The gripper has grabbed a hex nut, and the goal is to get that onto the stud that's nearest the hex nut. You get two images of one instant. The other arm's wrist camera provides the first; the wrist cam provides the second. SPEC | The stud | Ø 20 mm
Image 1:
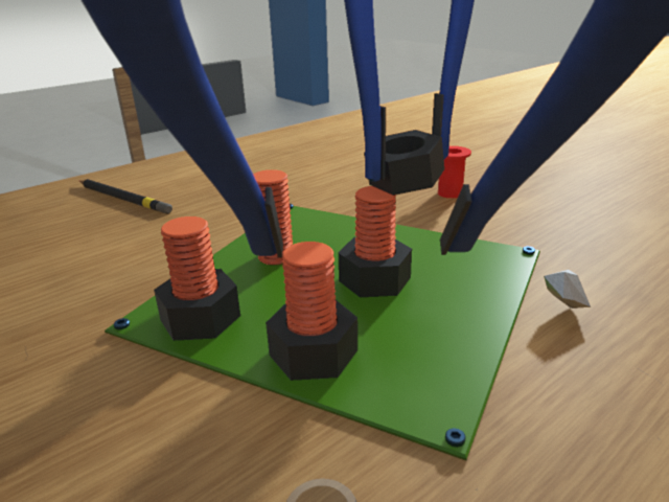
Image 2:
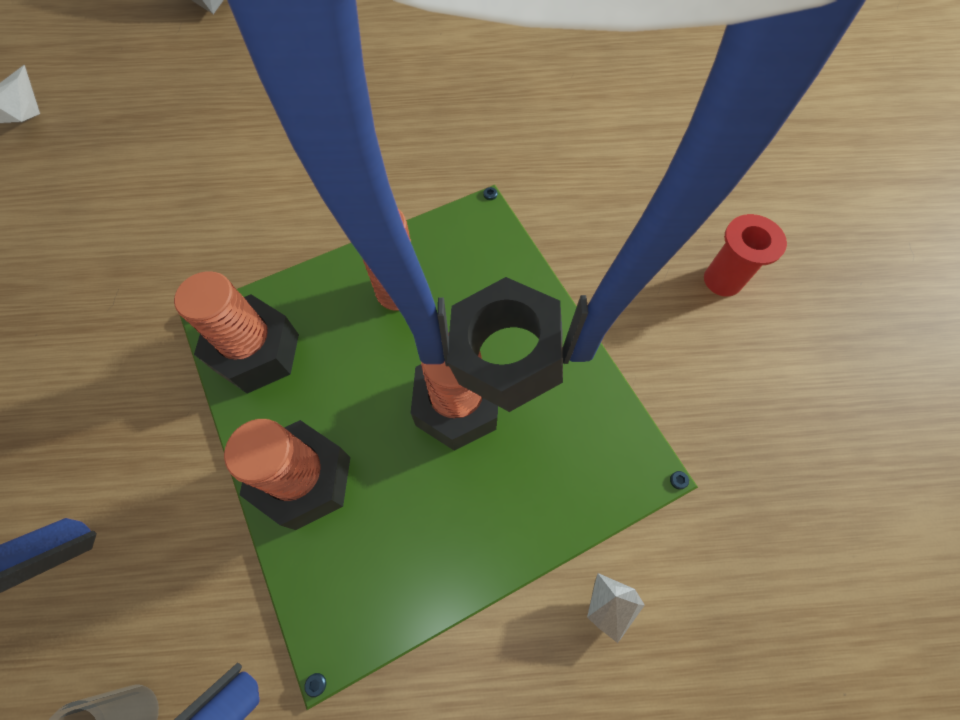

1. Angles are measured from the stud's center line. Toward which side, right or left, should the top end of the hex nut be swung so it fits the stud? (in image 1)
right
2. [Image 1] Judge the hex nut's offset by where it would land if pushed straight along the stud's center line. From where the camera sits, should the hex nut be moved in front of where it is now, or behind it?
in front
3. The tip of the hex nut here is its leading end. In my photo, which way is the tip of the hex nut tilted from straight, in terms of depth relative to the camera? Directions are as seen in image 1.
Away from the camera
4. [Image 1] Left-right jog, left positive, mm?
15 mm
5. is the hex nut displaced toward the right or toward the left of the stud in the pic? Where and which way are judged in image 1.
toward the right
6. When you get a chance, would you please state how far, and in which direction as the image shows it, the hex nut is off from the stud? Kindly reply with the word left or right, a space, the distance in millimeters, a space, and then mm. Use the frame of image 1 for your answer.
right 15 mm
